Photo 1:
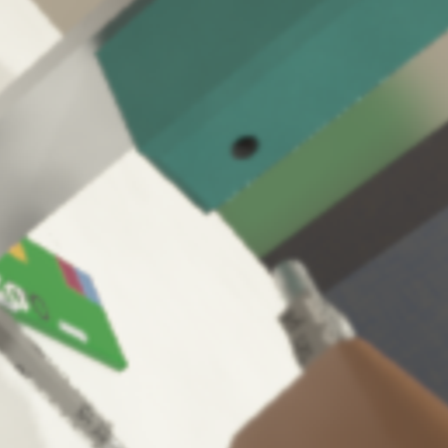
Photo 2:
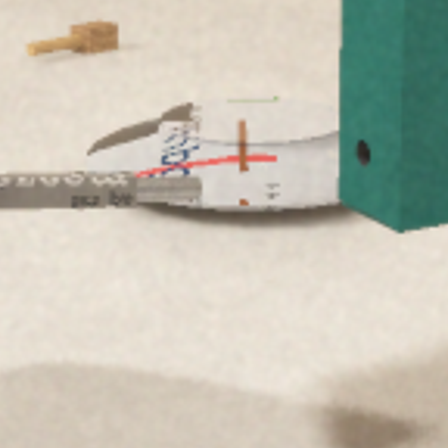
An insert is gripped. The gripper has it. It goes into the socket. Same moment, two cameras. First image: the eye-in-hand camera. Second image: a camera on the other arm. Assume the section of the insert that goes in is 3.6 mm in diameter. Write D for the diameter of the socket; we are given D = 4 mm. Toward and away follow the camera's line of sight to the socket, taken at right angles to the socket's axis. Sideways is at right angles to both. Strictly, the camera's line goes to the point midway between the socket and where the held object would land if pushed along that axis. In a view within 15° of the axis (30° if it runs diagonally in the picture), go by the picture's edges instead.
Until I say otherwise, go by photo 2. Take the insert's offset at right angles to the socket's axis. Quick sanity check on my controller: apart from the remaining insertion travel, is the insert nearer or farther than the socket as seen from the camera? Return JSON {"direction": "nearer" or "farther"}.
{"direction": "farther"}

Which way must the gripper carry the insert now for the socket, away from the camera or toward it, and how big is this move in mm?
Toward the camera, 3.7 mm.

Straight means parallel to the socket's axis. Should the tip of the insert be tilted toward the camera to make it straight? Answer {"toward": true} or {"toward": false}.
{"toward": false}

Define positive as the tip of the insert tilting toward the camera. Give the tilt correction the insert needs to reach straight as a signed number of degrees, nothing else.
-16

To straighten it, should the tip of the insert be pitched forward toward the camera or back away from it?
The tip should be pitched back away from the camera.

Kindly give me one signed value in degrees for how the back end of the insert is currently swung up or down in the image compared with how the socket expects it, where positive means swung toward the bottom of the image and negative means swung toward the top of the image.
-8°

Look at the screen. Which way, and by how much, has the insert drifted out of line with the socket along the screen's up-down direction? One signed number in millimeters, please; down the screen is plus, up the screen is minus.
+1.6 mm

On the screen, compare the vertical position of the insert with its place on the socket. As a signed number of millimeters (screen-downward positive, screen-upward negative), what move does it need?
-1.6 mm
